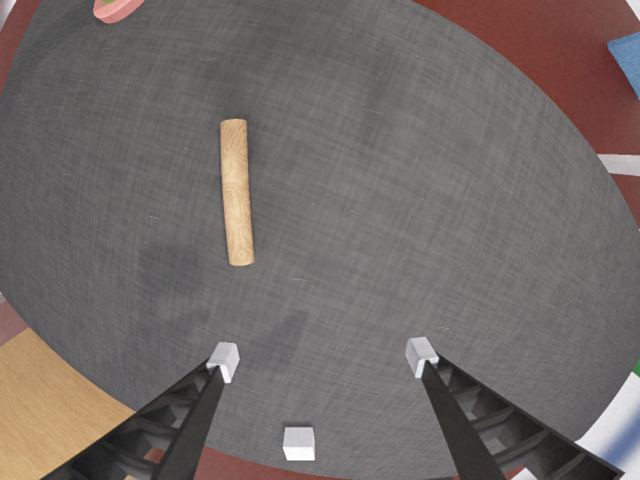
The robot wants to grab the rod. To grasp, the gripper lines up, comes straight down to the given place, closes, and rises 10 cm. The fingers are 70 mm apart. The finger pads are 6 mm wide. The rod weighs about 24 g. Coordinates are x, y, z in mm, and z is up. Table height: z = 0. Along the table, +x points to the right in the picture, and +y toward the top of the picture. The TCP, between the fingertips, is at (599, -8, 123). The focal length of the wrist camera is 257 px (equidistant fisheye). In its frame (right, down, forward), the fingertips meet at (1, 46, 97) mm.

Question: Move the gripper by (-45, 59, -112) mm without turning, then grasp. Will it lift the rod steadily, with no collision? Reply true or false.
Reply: true

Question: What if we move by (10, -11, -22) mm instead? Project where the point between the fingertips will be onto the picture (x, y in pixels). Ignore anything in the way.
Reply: (342, 342)

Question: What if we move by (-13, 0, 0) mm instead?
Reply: (289, 353)

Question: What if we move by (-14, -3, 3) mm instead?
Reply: (287, 364)

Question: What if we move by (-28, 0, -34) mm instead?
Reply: (267, 312)

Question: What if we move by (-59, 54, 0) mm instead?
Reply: (165, 222)

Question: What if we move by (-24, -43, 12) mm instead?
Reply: (270, 433)

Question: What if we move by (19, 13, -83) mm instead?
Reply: (348, 260)

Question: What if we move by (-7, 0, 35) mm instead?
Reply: (299, 421)
